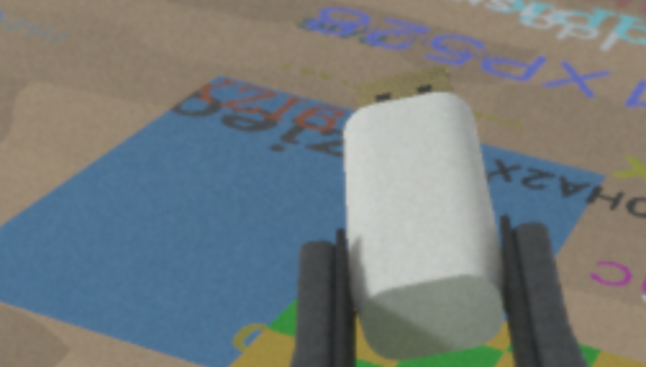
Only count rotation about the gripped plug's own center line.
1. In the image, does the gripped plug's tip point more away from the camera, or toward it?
away
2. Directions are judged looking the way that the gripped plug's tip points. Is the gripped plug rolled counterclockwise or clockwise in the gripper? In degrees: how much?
6.5° counterclockwise
